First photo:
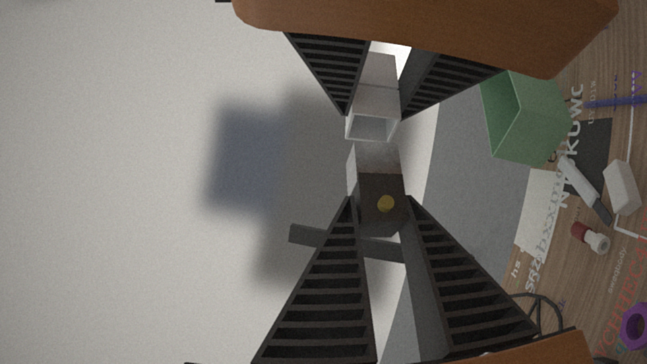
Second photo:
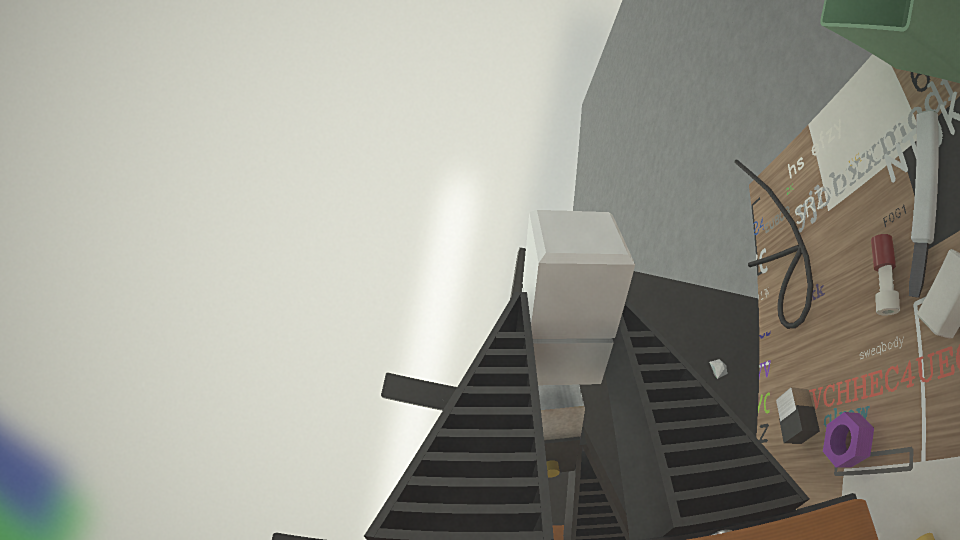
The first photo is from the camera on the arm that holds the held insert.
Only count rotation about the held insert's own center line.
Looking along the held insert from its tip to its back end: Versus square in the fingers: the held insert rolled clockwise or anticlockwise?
Anticlockwise

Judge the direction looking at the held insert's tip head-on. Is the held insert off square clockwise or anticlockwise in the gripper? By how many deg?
Anticlockwise, 5 degrees

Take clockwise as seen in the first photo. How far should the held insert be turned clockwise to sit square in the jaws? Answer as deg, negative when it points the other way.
-5

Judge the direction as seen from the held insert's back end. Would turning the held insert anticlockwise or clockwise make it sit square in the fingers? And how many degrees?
Anticlockwise, 5 degrees
